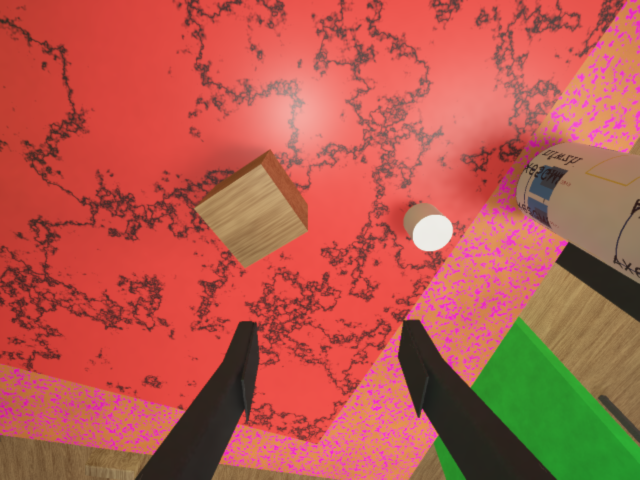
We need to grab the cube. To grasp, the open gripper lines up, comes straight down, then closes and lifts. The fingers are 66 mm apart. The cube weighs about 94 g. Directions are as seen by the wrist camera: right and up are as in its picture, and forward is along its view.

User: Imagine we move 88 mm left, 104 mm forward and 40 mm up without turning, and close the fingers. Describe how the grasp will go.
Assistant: A finger hits the cube on the way in.

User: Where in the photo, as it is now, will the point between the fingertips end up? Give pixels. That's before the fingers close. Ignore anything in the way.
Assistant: (213, 247)
